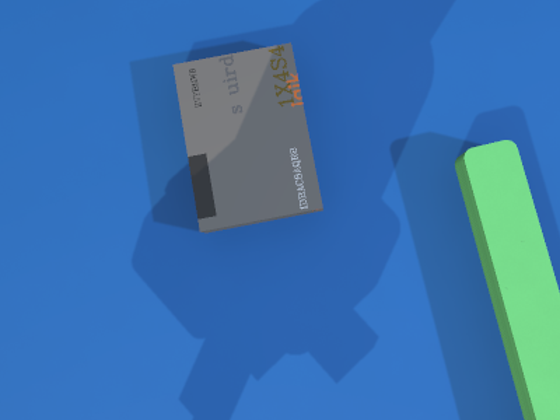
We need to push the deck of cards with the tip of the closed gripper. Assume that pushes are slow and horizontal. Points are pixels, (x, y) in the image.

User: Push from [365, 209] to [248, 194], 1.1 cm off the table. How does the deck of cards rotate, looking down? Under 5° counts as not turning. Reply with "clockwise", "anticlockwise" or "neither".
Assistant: clockwise
